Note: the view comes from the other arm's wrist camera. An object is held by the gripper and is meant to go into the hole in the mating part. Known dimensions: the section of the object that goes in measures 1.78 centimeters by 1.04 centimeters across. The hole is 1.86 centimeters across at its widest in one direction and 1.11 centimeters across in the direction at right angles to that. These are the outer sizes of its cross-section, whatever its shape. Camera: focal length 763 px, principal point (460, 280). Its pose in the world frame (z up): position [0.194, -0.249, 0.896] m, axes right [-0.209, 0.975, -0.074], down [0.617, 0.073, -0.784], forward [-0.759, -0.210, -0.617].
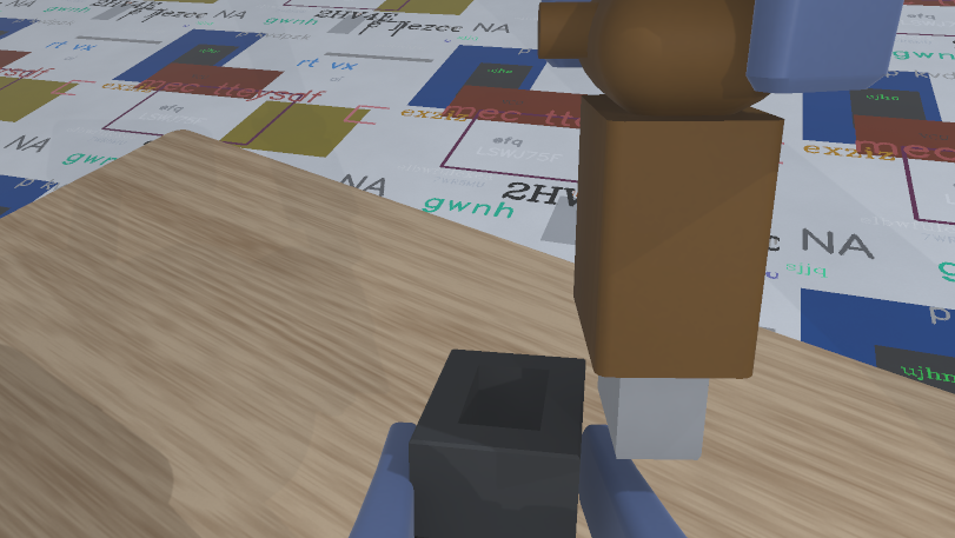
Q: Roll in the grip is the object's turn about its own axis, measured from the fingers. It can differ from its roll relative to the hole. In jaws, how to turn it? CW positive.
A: -26°
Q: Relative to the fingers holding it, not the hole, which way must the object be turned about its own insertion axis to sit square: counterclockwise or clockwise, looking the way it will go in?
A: Counterclockwise
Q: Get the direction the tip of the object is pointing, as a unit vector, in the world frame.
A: [0.33, 0.01, -0.94]
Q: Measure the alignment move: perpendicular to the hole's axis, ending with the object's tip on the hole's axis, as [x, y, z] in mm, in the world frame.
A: [-4.5, -19.5, -1.6]
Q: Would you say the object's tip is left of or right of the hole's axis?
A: right
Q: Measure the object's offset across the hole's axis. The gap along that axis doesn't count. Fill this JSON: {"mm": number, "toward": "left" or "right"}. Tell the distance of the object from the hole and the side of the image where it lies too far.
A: {"mm": 19.1, "toward": "right"}
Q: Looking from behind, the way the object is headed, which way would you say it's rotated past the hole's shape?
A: Counterclockwise.
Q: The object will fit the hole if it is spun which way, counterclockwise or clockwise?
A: clockwise
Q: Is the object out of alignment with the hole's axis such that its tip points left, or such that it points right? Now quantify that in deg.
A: right, 1°
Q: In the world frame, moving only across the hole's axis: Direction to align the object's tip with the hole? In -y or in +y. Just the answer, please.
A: -y
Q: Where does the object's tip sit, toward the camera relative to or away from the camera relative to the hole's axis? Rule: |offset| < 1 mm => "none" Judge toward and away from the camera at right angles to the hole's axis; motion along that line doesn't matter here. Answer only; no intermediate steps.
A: toward
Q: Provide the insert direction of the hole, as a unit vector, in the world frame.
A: [0.33, 0.00, -0.94]
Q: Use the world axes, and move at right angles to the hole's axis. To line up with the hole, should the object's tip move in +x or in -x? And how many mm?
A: -x, 4.5 mm
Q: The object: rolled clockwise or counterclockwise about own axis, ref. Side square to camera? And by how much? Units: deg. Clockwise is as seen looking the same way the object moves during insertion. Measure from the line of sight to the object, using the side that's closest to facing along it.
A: counterclockwise, 12°
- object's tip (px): (644, 424)
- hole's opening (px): (506, 394)
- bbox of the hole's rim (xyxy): [457, 364, 549, 430]
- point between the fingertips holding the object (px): (681, 75)
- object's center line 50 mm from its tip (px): (674, 32)
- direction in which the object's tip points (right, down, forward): [0.01, 0.94, 0.33]
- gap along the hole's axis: 0.2 mm
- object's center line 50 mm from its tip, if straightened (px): (679, 32)
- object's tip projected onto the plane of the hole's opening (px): (644, 426)
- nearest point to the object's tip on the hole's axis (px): (506, 393)
